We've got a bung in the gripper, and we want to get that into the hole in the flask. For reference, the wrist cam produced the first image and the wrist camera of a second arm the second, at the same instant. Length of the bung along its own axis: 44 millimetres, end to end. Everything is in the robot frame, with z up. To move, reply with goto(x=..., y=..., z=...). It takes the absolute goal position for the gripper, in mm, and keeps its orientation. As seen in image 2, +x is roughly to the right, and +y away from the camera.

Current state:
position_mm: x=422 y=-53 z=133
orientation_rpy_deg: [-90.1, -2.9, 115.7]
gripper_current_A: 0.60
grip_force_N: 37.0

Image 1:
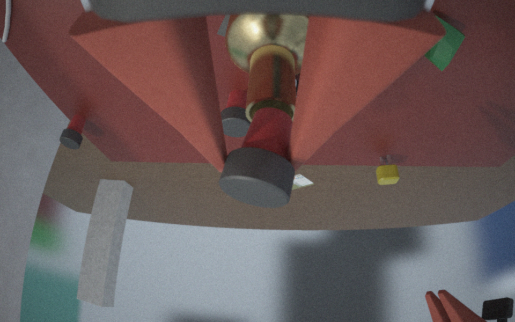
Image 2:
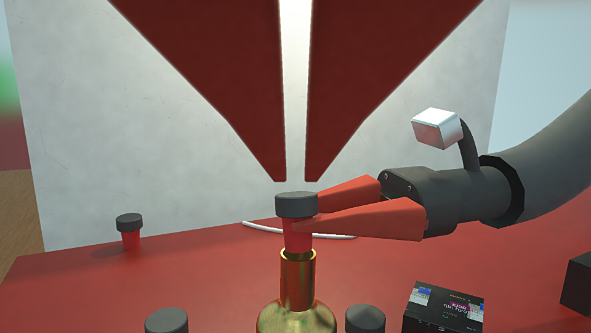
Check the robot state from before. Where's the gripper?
x=422 y=-53 z=133

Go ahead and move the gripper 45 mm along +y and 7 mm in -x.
goto(x=415, y=-8, z=133)

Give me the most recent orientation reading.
[-90.1, -2.9, 115.7]
